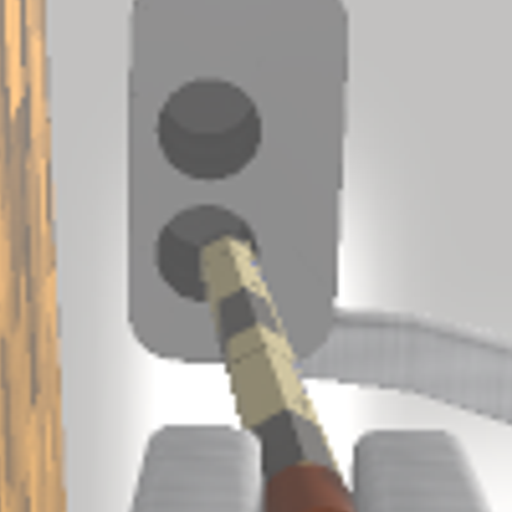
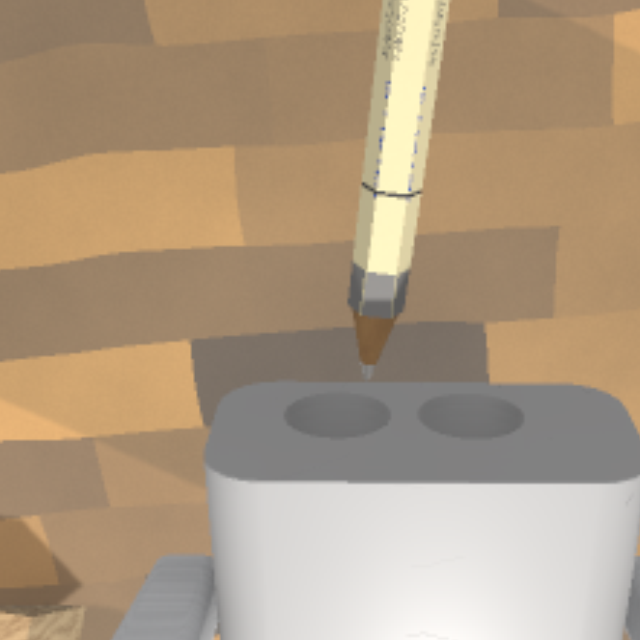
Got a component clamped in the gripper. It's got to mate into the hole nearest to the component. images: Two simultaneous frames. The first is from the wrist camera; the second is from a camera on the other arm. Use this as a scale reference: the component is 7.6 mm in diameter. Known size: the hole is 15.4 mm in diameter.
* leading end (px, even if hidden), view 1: (219, 240)
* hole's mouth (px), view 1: (206, 254)
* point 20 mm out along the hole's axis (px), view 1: (207, 297)
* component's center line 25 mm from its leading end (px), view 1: (230, 274)
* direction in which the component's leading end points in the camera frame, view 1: [-0.09, -0.21, 0.97]
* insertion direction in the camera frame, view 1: [-0.04, -0.32, 0.95]
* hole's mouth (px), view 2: (337, 414)
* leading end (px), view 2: (366, 379)
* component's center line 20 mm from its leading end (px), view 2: (384, 238)
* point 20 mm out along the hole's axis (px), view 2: (336, 278)
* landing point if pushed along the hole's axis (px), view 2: (366, 419)
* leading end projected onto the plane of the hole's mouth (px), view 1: (218, 228)

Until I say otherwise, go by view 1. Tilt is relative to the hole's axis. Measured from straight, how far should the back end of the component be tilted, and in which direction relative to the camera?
7°, away from the camera

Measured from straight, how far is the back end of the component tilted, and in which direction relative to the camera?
7°, toward the camera

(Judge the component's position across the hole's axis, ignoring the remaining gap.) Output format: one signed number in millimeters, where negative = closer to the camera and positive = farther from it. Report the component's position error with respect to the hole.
-4.0

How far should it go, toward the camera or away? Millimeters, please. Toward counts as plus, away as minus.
-4.0 mm

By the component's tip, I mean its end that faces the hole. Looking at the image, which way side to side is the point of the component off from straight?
Left

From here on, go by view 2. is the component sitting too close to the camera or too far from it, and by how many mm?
too close to the camera, 1.7 mm

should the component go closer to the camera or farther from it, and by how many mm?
farther from the camera, 1.7 mm

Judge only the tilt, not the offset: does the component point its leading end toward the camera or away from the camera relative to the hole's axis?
away

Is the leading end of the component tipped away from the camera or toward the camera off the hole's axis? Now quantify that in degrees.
3° away
